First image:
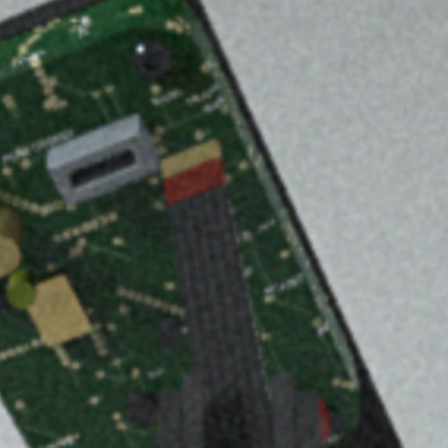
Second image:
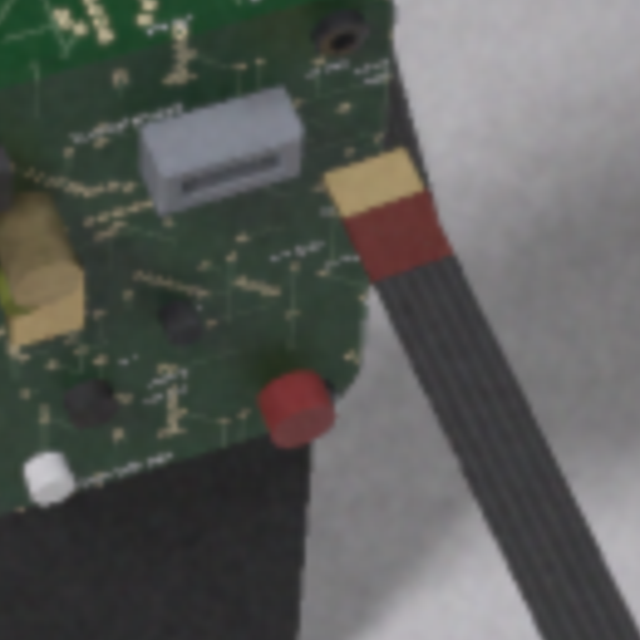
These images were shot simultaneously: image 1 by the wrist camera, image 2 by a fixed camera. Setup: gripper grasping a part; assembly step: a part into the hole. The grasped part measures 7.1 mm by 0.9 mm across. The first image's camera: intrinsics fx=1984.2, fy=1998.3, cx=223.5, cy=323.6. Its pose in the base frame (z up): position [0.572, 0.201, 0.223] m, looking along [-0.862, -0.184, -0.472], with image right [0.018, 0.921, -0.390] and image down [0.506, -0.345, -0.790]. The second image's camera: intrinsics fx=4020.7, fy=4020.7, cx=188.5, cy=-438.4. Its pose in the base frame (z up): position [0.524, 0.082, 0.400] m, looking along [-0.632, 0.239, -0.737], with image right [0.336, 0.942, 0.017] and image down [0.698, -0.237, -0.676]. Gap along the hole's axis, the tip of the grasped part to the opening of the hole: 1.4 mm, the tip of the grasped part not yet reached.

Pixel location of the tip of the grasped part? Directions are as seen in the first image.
(189, 152)

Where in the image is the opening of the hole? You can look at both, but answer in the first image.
(102, 169)

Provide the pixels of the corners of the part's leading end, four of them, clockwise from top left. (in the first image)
(160, 160), (215, 138), (218, 145), (163, 167)

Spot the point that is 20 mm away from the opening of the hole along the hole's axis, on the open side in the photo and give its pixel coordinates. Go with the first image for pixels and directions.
(96, 249)

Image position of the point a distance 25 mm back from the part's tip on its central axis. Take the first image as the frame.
(210, 268)

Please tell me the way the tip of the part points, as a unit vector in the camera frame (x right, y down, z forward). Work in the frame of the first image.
[-0.10, -0.57, 0.82]

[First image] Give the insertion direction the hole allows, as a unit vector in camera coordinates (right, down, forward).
[-0.02, -0.51, 0.86]

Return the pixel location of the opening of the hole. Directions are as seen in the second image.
(232, 176)

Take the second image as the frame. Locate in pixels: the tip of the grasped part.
(363, 164)

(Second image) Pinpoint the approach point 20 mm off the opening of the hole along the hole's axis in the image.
(321, 384)

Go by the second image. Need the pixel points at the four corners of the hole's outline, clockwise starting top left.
(182, 183), (282, 154), (281, 170), (182, 199)

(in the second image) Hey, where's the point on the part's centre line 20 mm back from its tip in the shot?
(466, 378)

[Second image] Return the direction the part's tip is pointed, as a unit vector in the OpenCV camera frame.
[-0.38, -0.75, 0.54]

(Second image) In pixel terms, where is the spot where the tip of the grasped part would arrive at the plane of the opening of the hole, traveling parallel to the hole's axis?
(357, 150)

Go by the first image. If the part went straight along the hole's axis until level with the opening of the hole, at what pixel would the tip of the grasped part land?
(189, 147)

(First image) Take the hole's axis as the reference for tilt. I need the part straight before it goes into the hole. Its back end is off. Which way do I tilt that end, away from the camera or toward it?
Toward the camera.

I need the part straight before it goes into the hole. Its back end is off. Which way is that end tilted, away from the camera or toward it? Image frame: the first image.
Away from the camera.

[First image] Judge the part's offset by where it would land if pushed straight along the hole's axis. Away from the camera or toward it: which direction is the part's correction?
Away from the camera.

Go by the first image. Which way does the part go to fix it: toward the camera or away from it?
Away from the camera, 3 mm.

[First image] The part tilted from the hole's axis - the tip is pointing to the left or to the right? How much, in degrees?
5° left
